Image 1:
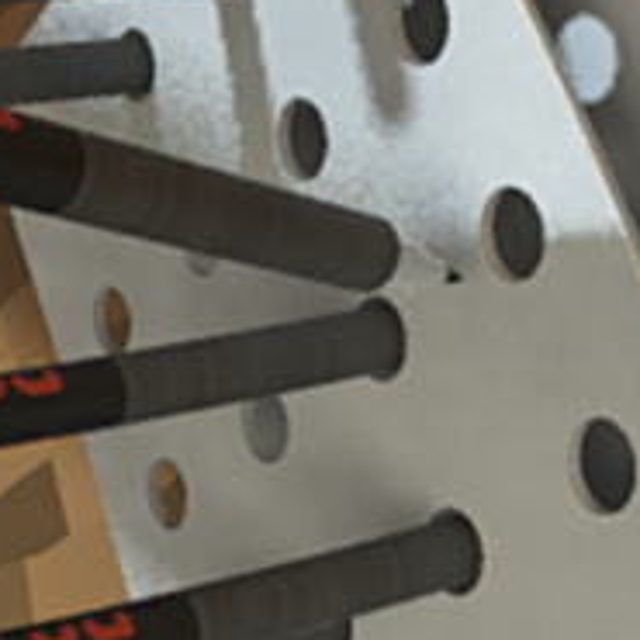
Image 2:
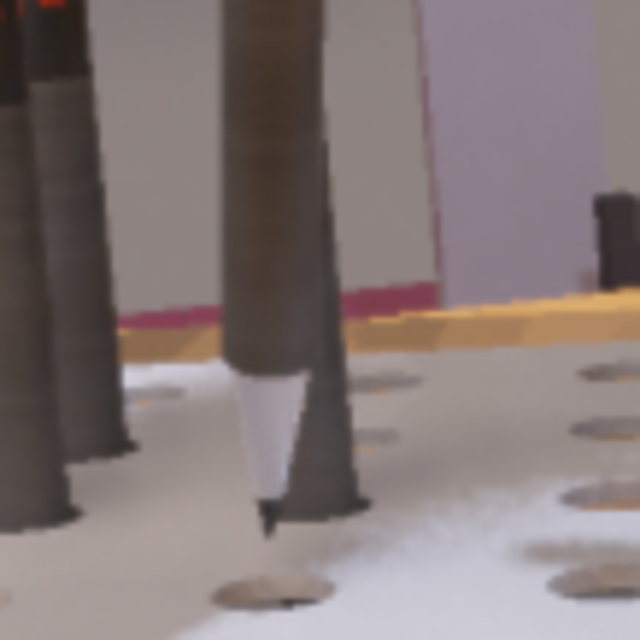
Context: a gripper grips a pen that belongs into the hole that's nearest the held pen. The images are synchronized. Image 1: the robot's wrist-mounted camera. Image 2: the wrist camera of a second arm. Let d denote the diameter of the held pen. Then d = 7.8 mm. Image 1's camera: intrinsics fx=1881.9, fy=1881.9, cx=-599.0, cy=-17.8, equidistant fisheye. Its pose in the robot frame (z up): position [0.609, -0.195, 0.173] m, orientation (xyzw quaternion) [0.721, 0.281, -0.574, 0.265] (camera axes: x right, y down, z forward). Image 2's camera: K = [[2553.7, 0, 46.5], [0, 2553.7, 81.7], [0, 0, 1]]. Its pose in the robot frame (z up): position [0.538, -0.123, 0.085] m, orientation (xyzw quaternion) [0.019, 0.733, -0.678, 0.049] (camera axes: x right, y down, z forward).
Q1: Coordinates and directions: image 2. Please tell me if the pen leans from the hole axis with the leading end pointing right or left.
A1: Left
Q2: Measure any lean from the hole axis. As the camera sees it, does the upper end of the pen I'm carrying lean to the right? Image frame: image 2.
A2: Yes
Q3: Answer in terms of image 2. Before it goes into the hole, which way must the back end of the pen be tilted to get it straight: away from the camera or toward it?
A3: The back end must be tilted 21° away from the camera.
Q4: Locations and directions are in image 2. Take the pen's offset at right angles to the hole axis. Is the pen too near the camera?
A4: No
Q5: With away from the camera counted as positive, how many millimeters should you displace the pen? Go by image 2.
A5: -7.3 mm
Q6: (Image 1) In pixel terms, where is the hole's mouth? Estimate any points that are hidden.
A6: (511, 234)
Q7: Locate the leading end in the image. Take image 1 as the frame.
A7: (460, 278)
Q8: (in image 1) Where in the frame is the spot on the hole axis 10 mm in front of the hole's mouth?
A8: (445, 247)
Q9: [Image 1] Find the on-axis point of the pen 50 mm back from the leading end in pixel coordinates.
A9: (161, 198)
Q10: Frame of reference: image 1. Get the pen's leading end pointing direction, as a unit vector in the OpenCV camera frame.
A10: [0.89, 0.24, 0.38]
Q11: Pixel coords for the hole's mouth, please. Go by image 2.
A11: (273, 593)
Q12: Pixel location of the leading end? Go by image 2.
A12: (268, 536)
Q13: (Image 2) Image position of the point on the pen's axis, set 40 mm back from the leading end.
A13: (271, 96)
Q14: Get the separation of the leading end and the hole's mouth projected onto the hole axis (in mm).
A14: 2.7 mm
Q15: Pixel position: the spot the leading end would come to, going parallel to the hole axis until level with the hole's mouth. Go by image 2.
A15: (271, 568)
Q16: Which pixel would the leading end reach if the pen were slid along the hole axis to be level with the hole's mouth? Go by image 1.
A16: (477, 275)
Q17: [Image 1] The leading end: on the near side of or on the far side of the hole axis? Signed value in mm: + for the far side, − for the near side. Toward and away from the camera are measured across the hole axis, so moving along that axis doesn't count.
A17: +6.4
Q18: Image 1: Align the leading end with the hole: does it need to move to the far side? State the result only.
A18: No
